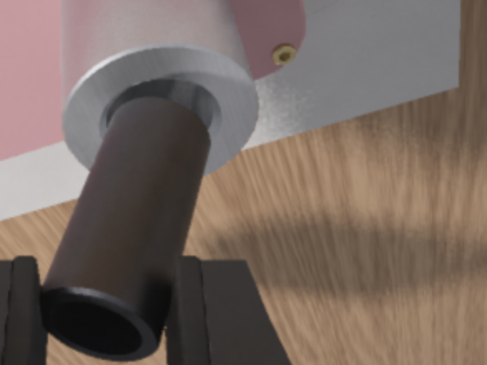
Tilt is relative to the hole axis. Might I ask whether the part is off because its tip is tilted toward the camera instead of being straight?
No
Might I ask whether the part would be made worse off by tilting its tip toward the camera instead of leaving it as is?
No
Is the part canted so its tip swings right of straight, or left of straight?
Right
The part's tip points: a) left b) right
b
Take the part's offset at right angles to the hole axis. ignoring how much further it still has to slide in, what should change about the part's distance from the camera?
make it farther
